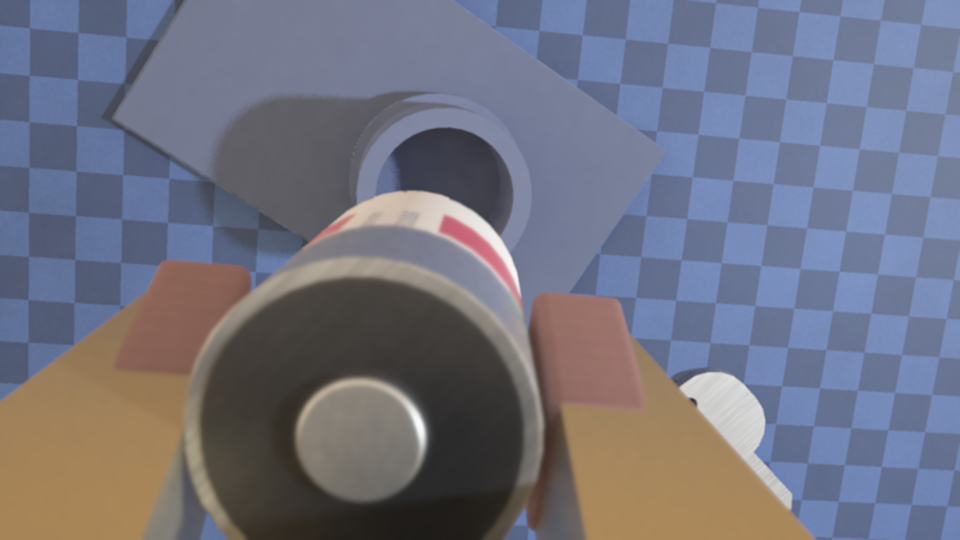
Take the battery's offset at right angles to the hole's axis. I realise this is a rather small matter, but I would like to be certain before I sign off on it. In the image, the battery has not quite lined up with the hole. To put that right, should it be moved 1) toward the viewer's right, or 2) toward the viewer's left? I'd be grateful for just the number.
1
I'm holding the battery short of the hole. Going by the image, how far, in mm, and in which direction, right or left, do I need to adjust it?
10 mm, right
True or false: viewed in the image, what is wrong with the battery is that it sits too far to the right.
False
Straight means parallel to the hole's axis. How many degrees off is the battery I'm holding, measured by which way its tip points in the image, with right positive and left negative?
6°
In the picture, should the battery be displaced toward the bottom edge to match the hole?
No
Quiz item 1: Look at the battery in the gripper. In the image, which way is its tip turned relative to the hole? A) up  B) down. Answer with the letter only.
B
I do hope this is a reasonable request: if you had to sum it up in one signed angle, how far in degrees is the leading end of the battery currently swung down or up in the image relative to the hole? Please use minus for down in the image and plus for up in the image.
-2°
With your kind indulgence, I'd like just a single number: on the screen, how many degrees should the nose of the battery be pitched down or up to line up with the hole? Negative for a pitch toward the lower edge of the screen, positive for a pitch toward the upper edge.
+2°
